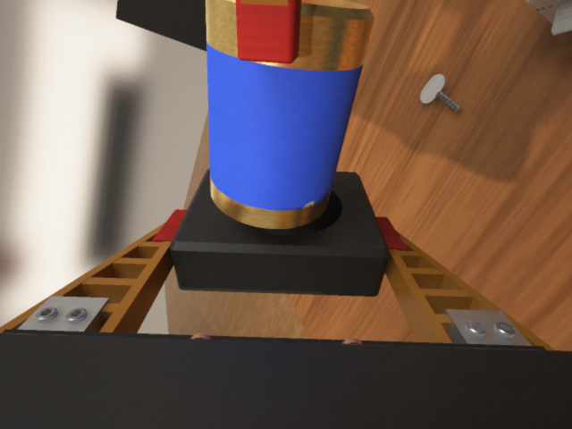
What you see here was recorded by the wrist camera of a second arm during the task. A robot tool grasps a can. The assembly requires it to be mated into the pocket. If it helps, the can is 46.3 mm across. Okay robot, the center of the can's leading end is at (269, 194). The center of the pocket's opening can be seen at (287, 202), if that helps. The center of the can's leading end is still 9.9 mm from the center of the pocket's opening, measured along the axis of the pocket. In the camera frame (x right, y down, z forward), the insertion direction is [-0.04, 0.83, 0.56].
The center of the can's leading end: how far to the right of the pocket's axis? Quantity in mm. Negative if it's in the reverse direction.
-7.5

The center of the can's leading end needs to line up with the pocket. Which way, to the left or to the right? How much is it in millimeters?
Right, 7.5 mm

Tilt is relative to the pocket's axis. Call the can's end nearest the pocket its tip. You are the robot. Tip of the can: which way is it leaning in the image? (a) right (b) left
b

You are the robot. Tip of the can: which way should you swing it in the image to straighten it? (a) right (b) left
a

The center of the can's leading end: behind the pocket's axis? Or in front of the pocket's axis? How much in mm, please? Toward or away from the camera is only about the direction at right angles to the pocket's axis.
In front, 10.9 mm

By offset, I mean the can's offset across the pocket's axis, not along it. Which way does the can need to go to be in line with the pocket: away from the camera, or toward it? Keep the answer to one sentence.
It needs to go away from the camera.

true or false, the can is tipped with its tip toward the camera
false

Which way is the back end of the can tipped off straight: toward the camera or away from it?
The back end is tipped toward the camera.

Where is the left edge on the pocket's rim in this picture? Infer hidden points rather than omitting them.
(232, 200)

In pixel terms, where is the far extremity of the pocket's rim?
(287, 176)

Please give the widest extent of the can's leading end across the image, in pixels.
106 px

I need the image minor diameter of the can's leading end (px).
60 px

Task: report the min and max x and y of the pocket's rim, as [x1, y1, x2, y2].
[232, 176, 342, 235]

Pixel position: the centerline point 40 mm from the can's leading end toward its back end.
(281, 93)

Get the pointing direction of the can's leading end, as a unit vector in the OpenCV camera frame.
[-0.12, 0.78, 0.61]

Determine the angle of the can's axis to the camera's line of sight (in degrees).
56°

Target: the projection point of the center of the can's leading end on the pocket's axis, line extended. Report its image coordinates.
(288, 182)

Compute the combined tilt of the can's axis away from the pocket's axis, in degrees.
6°
